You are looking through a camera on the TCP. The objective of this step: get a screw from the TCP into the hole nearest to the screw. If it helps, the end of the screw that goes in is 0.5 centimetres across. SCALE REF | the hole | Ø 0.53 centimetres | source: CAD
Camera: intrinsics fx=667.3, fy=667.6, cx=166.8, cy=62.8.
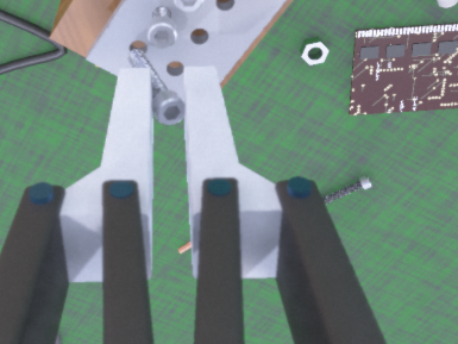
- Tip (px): x=135, y=56
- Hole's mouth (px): x=138, y=48
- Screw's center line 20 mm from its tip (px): x=156, y=89
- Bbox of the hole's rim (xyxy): [129, 40, 147, 56]
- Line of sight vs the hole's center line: 29.2°
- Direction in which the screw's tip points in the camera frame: [-0.31, -0.44, 0.84]
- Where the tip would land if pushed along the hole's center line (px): x=136, y=48
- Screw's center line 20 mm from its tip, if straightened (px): x=133, y=94
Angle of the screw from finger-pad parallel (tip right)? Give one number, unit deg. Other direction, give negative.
-17.7
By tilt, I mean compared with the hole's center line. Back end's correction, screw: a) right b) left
b
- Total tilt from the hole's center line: 17.9°
